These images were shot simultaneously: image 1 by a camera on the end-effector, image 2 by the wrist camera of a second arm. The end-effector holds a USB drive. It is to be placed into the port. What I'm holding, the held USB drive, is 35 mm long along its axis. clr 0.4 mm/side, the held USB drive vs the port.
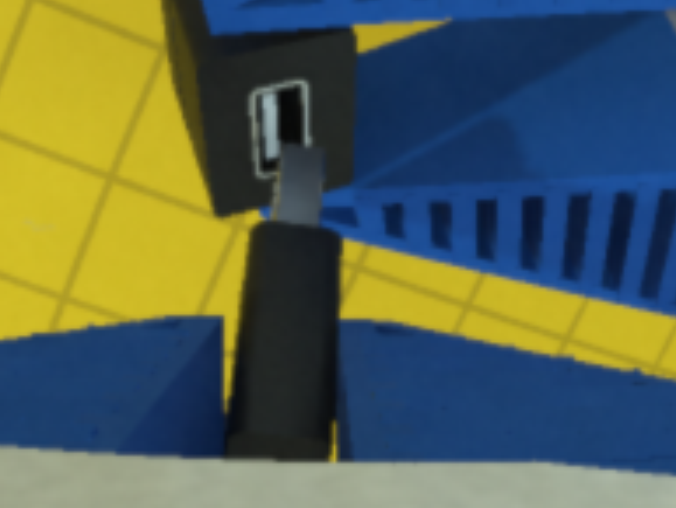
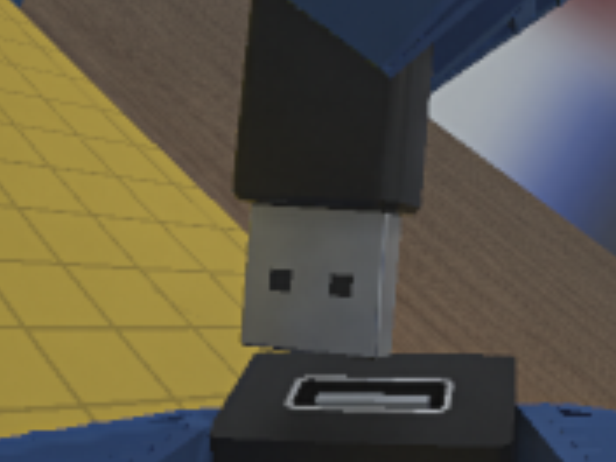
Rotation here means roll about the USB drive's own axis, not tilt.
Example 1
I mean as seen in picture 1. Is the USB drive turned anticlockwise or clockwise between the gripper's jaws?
clockwise
